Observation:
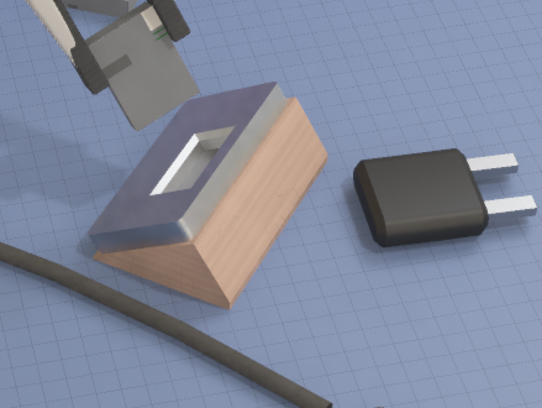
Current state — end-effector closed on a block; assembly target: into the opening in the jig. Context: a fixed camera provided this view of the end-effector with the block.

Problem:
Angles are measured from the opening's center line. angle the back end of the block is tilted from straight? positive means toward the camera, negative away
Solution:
-4°

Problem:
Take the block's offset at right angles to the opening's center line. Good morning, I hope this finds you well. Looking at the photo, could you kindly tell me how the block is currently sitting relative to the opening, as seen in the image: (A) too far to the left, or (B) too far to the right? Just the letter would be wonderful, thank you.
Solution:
B

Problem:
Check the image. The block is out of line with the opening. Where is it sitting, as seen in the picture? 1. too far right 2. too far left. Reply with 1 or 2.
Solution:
1

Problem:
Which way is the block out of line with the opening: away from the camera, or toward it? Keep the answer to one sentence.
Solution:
It is out of line toward the camera.
